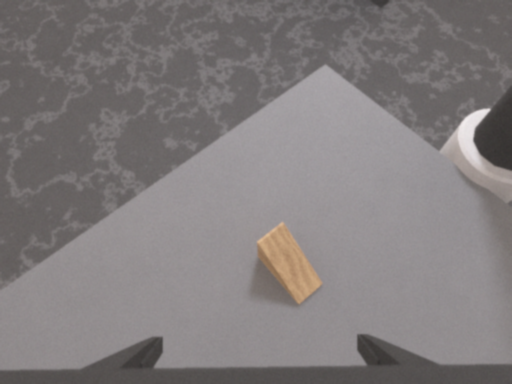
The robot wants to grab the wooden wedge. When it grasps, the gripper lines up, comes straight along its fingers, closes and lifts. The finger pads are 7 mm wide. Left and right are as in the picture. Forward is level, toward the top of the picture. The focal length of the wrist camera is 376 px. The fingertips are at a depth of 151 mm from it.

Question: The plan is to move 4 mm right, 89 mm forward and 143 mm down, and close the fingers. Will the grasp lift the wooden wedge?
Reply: No

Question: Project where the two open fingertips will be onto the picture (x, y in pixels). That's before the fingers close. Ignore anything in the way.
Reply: (218, 247) and (309, 245)

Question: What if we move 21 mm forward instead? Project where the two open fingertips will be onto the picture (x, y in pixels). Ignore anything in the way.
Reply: (168, 292) and (350, 289)

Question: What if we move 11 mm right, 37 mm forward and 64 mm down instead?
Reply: (212, 287) and (342, 285)
